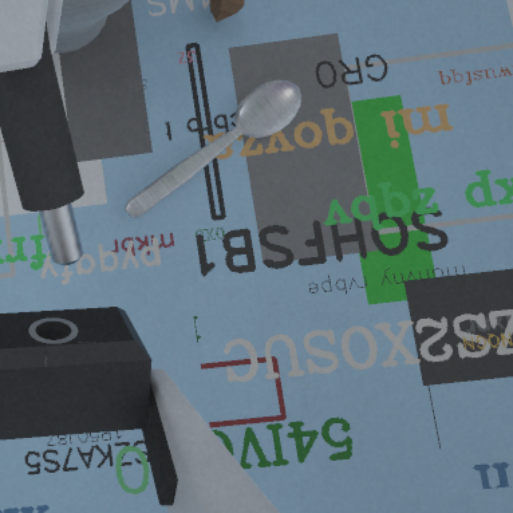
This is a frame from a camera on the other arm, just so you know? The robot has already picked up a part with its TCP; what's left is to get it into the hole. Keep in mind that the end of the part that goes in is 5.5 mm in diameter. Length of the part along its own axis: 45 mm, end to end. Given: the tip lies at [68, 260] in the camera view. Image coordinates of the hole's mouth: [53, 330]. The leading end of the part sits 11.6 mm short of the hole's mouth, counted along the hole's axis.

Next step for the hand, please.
Swing the part's back end 14.0° right, pivoting on its tip. Shift the part 2.5 mm left and 3.1 mm toward the camera. Then guide it straight in.
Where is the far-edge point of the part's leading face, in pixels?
[68, 255]
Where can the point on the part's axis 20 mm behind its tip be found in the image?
[39, 145]
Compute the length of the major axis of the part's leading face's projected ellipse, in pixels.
23
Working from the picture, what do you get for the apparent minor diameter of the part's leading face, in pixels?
9
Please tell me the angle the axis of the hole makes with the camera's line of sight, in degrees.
59.0
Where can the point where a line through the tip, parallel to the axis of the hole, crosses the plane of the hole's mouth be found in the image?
[67, 321]
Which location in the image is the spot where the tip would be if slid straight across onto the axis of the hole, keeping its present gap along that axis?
[53, 267]
